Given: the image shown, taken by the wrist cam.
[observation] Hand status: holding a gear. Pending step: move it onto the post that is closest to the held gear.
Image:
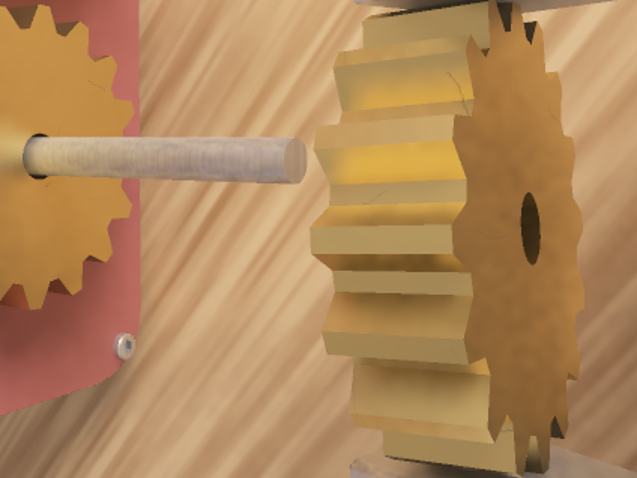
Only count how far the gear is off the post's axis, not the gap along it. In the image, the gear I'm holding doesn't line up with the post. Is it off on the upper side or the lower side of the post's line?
lower
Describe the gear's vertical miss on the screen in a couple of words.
Too far down
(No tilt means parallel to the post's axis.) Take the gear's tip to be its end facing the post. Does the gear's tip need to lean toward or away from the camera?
It needs to lean away from the camera.
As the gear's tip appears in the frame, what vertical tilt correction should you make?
Tip tilted up
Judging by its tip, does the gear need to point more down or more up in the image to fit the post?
up
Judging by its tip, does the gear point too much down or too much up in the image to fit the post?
down
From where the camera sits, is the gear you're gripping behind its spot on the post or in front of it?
In front
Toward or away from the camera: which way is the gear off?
Toward the camera
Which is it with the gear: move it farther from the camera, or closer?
Move it farther from the camera, 4.5 mm.
